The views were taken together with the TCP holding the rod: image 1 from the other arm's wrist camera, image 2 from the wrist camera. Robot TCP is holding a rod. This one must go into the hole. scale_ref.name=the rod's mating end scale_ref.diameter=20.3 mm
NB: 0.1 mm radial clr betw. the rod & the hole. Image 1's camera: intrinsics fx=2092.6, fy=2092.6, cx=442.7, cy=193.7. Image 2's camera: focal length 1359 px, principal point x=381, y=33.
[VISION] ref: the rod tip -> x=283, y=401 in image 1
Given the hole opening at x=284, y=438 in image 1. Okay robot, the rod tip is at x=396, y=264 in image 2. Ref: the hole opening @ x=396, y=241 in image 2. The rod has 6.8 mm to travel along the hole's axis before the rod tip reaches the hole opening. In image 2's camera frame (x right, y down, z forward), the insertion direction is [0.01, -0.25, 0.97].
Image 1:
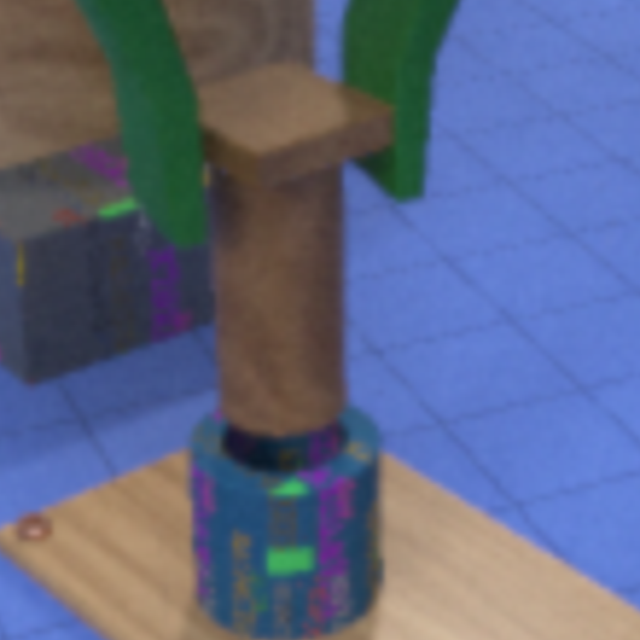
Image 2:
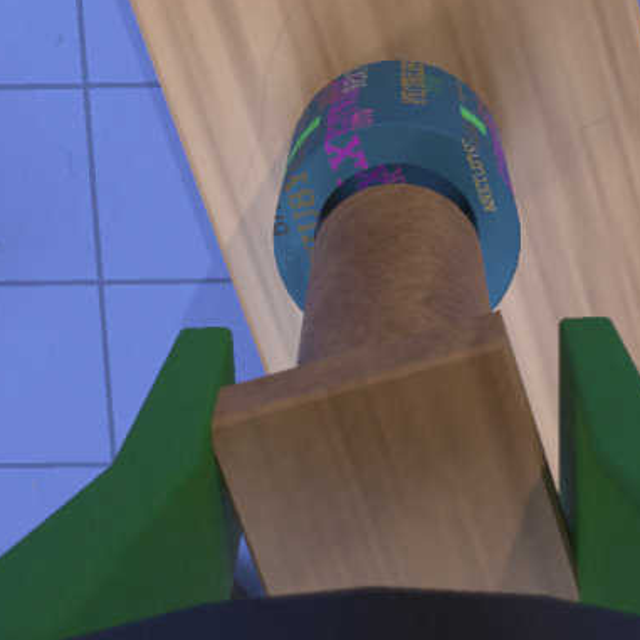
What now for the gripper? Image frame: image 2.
It's lined up and straight, so guide it straight in.
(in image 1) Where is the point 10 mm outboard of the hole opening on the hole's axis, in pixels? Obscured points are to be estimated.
x=283, y=383
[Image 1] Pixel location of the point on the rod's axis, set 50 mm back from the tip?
x=274, y=107
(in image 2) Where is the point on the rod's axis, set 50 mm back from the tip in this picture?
x=398, y=514
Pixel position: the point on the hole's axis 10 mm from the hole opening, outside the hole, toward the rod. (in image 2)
x=397, y=275
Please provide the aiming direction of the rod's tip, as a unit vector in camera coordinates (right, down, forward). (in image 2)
[0.01, -0.25, 0.97]
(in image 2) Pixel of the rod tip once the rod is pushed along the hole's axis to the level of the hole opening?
x=396, y=240
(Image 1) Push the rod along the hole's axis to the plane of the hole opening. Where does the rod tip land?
x=284, y=438
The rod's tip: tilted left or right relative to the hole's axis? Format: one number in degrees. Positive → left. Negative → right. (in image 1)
0
